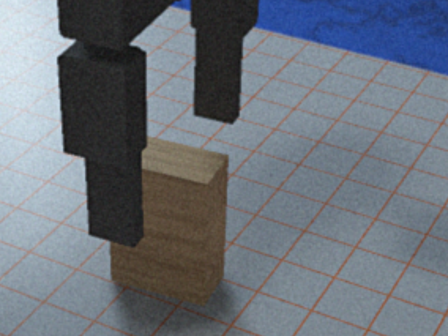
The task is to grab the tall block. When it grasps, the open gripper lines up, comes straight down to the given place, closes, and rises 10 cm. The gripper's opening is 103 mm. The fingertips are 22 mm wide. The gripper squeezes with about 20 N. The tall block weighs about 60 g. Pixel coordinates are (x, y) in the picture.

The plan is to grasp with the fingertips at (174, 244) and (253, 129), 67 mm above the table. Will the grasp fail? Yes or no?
No
